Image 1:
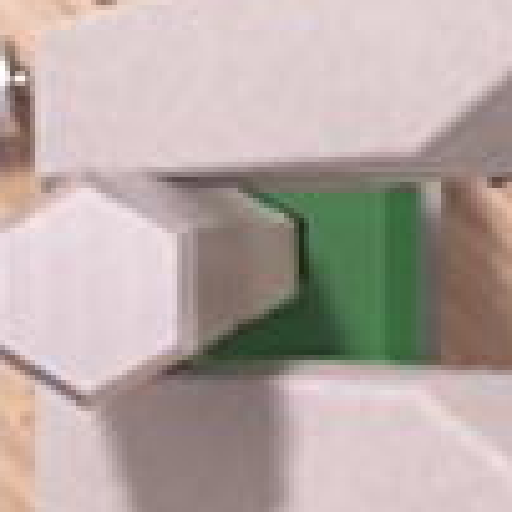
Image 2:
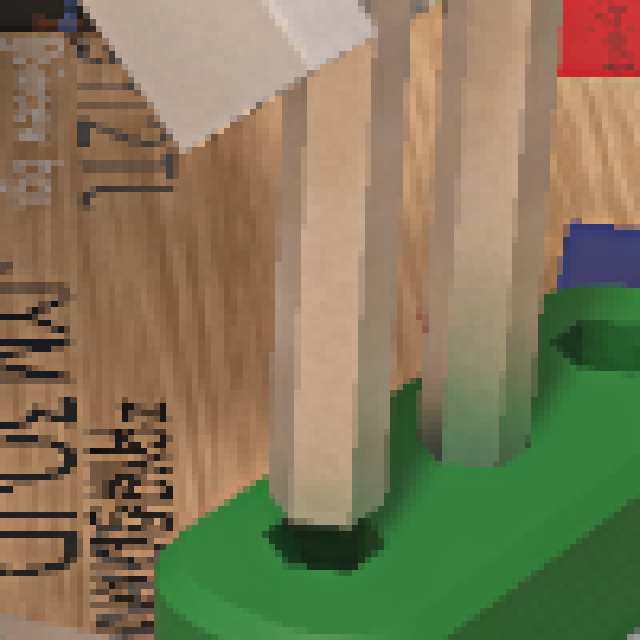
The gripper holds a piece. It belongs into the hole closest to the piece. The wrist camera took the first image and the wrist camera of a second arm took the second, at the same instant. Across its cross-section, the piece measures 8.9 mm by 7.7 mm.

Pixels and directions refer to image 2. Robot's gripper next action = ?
It's lined up and straight, so push it straight in.
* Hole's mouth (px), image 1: [238, 257]
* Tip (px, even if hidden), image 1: [234, 256]
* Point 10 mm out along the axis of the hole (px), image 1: [225, 260]
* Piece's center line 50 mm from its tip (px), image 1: [143, 276]
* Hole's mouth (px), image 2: [325, 539]
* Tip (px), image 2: [326, 502]
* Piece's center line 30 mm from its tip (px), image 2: [342, 151]
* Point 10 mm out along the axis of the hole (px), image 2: [330, 427]
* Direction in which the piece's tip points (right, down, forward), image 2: [-0.02, 0.87, 0.50]
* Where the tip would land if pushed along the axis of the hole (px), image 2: [324, 540]
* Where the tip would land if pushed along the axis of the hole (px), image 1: [238, 255]
